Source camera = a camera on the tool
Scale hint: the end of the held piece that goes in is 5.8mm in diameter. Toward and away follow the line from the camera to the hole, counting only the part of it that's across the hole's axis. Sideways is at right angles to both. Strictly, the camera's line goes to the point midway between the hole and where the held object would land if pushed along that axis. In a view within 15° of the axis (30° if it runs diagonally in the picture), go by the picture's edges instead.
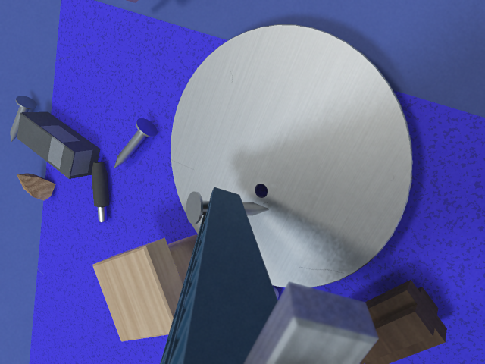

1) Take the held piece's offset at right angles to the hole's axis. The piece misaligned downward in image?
Yes
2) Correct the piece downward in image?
No
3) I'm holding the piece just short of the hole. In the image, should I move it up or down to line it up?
up
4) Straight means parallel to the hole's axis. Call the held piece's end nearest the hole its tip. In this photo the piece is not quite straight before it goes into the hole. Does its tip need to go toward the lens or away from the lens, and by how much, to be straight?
Away from the lens, 19°
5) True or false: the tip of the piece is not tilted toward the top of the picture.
True
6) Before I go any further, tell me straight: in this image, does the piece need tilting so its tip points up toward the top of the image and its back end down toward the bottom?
Yes
